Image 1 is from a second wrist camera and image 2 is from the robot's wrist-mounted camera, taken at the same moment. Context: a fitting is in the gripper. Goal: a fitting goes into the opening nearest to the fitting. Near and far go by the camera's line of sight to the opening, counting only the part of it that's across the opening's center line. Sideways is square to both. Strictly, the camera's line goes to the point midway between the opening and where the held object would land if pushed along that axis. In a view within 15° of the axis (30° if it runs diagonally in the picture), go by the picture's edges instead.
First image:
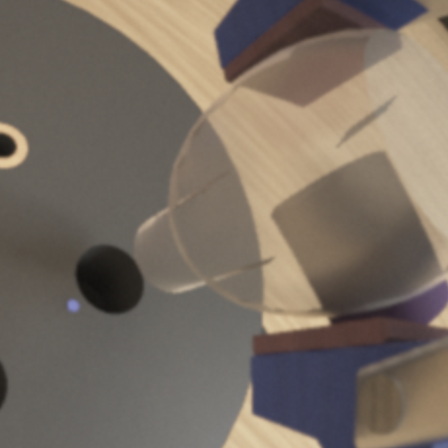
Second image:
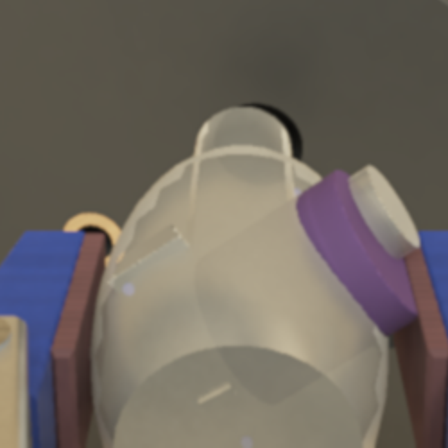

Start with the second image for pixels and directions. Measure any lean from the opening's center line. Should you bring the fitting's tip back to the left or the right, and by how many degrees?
The right, 8°

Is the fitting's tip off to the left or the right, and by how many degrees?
The left, 8°

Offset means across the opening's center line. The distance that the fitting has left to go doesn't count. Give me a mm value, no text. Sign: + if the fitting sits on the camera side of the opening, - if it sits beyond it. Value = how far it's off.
5.2

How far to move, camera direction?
5.2 mm away from the camera.

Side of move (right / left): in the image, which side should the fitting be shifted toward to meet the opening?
Right

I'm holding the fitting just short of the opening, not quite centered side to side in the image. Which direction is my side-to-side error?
Leftward.
